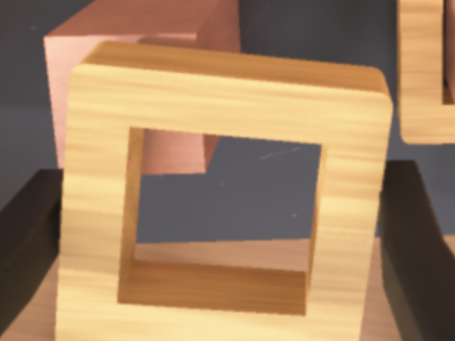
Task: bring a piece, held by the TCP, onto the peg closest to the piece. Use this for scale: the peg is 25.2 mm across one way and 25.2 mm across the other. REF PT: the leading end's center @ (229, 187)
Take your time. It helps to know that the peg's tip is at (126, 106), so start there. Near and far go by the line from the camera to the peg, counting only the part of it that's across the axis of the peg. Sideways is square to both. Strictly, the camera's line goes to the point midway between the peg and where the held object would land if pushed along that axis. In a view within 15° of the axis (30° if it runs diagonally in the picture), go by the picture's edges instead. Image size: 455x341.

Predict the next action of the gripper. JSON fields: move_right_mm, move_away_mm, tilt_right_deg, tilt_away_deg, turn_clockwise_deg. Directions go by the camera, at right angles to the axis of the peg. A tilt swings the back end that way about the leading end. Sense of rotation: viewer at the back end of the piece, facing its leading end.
{"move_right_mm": -21.7, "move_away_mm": -3.7, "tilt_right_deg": -3, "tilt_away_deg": 1, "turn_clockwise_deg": -8}

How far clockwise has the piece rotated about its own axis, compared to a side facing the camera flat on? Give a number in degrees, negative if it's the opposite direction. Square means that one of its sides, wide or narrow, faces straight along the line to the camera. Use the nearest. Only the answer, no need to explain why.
-6

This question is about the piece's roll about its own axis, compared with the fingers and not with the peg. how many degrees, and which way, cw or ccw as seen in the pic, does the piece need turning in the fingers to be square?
8° ccw

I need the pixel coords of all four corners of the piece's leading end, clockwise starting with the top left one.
(93, 38), (386, 68), (350, 319), (77, 301)

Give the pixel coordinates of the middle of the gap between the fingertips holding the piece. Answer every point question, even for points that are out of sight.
(229, 188)

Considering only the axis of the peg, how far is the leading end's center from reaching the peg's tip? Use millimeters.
3 mm

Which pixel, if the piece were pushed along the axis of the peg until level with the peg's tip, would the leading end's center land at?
(231, 178)

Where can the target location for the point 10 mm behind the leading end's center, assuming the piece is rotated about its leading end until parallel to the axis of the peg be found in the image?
(219, 216)
